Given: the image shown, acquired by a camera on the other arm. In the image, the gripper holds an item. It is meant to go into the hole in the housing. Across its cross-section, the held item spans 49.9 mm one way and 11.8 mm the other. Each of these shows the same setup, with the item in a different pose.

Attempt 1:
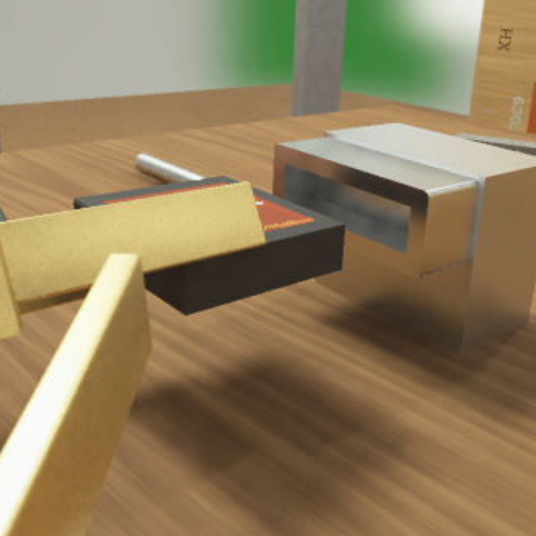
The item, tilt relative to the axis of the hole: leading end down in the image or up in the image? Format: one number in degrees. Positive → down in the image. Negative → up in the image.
0

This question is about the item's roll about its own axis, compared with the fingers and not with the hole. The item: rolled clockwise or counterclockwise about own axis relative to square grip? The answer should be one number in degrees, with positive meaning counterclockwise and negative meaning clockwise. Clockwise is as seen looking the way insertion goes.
-29

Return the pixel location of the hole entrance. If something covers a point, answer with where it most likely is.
(340, 205)

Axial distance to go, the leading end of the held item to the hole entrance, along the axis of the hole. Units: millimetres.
22.1 mm

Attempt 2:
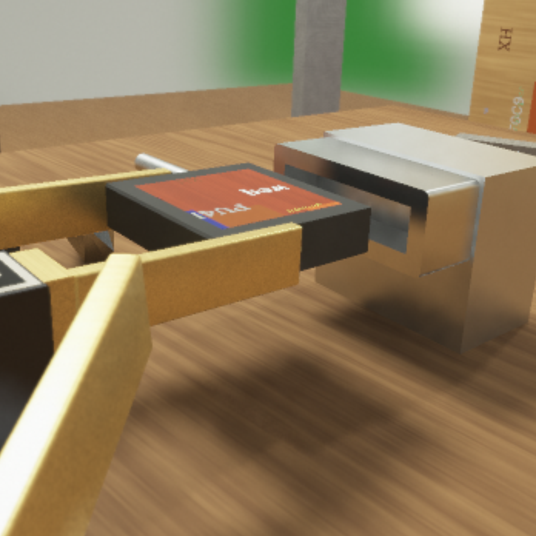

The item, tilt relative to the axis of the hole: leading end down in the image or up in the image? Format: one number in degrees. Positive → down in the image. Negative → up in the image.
0

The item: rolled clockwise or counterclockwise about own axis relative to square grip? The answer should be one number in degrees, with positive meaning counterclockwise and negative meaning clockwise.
0

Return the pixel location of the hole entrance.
(340, 205)

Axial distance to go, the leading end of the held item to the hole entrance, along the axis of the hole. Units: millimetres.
13.8 mm

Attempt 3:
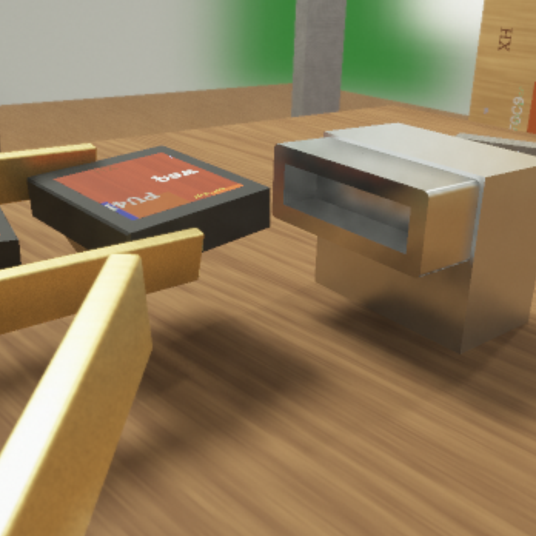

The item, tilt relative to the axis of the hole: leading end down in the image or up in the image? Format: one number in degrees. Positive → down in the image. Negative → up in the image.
-6

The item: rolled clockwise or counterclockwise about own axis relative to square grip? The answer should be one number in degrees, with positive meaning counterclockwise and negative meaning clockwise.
+8

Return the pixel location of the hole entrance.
(340, 205)

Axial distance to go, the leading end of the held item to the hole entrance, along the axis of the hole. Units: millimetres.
19.7 mm

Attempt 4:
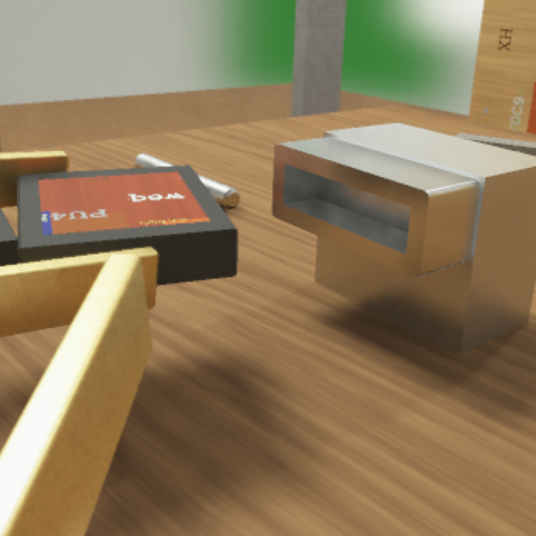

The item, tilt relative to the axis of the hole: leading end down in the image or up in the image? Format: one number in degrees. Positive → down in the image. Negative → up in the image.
+7

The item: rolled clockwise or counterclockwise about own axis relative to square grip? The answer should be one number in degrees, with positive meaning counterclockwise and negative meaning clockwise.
+7

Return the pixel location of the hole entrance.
(340, 205)

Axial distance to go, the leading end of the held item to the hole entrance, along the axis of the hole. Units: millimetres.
38.6 mm

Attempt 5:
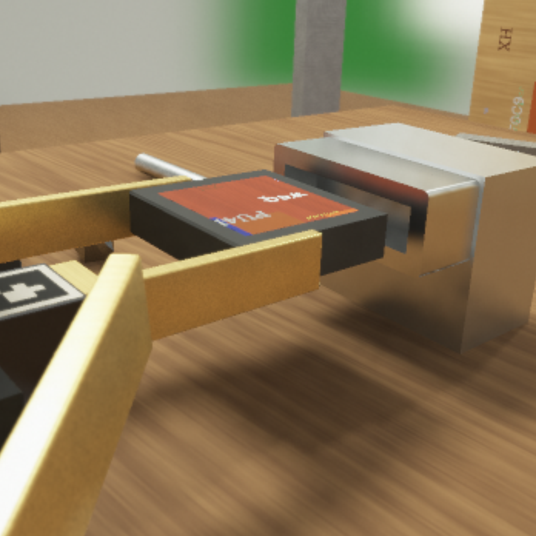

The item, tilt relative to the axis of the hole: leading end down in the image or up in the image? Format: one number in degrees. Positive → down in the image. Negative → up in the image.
0

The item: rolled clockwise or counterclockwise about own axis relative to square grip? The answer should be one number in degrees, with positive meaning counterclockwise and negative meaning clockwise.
0

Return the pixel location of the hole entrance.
(340, 205)

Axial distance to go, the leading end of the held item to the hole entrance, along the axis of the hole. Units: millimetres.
7.3 mm

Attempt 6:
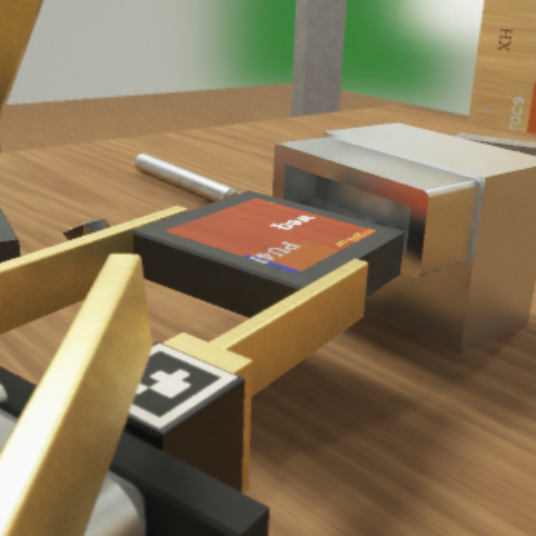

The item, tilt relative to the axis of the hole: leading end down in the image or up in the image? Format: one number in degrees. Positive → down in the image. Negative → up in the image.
-7

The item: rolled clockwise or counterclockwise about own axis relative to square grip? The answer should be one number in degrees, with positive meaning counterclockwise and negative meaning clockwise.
0

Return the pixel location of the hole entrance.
(340, 205)

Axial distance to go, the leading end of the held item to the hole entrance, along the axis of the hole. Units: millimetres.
10.5 mm

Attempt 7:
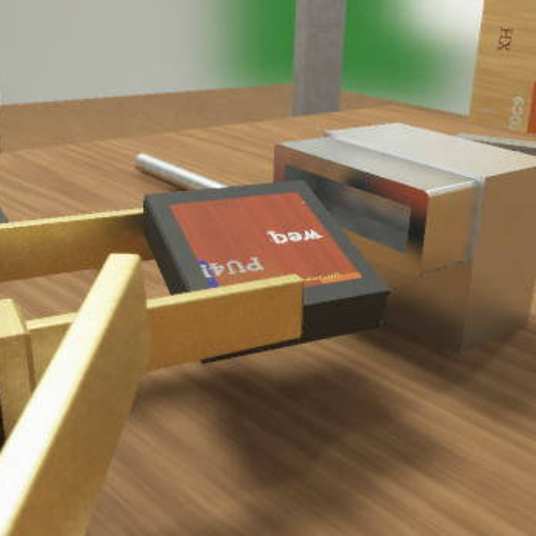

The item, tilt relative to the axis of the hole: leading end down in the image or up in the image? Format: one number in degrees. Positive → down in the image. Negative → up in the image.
+6

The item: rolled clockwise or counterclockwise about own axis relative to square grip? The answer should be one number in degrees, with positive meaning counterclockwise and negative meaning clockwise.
-15

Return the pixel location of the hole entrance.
(340, 205)

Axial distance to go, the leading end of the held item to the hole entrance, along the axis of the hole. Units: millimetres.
13.7 mm

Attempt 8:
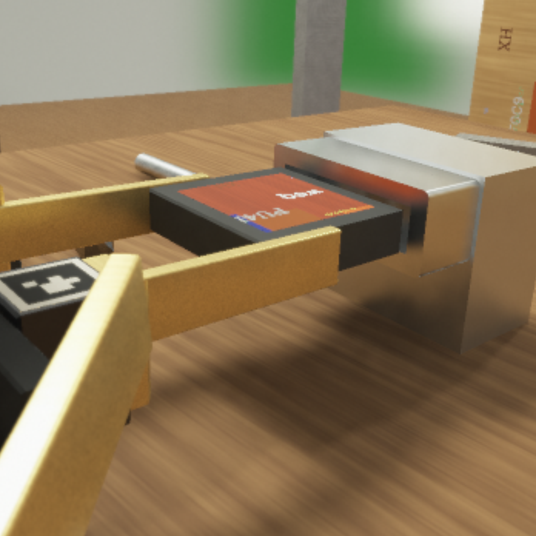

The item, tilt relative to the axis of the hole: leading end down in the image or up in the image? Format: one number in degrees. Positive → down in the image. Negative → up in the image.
0

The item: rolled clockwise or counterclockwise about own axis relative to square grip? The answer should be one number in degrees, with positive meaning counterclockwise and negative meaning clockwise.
0

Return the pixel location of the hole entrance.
(340, 205)

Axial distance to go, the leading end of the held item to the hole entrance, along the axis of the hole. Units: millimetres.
1.7 mm
